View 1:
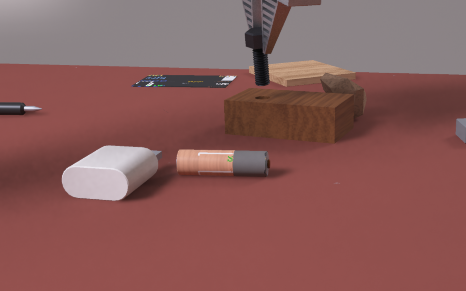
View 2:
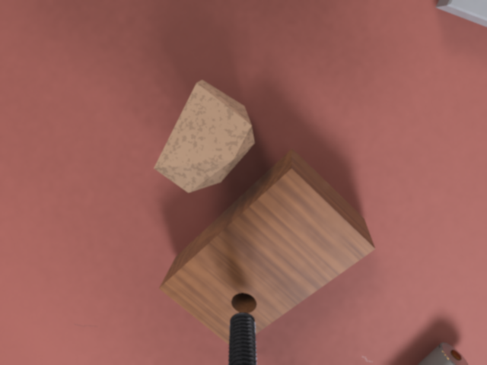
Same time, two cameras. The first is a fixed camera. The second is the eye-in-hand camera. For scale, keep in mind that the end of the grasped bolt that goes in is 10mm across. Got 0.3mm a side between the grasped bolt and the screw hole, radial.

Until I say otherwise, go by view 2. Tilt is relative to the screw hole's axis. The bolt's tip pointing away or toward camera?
toward

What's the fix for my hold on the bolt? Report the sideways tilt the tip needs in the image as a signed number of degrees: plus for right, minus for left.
9°

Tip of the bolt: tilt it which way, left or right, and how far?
9° to the right

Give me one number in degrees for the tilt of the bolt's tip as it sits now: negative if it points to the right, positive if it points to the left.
+9°

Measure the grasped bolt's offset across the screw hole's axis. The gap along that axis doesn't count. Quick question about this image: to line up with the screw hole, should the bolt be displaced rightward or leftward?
It should be displaced leftward.

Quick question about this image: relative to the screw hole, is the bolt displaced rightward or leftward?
It's displaced rightward.
